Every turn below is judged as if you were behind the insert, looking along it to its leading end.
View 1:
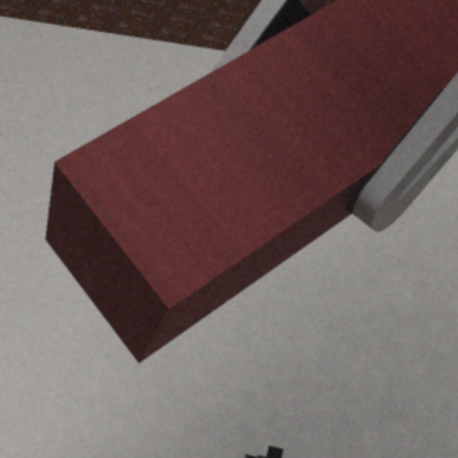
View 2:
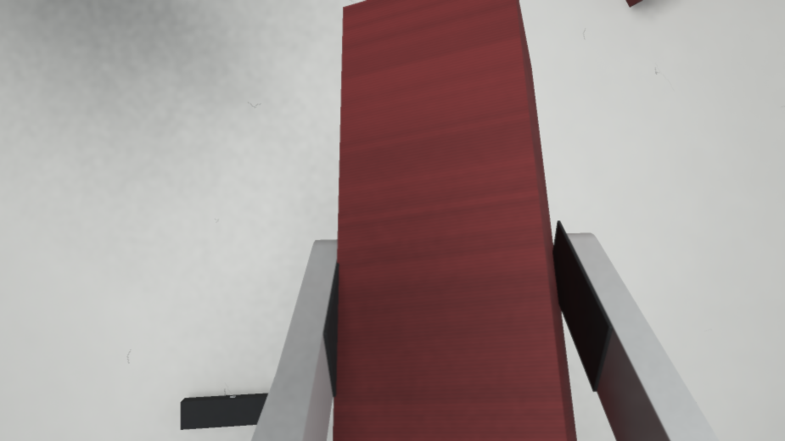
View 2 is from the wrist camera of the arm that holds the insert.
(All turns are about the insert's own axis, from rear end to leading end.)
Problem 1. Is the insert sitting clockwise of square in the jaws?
No
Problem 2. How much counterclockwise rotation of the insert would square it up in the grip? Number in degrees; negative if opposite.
-18
